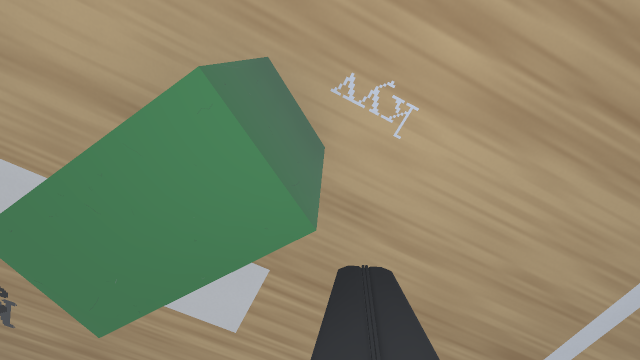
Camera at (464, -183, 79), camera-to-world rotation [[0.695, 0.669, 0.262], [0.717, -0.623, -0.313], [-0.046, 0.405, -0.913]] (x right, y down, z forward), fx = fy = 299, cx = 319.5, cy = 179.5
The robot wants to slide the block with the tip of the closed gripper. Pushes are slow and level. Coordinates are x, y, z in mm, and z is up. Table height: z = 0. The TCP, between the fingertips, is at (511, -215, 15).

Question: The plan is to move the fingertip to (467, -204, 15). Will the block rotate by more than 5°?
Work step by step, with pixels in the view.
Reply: The push goes from (364, 271) to (274, 130).
In the view, it goes mostly up.
The center of mass is at (194, 179). Projected to the push's height, it's at (205, 169).
The push's line passes right of the center of mass.
Pushing up, right of the center of mass, turns it counterclockwise.
Answer: Yes.
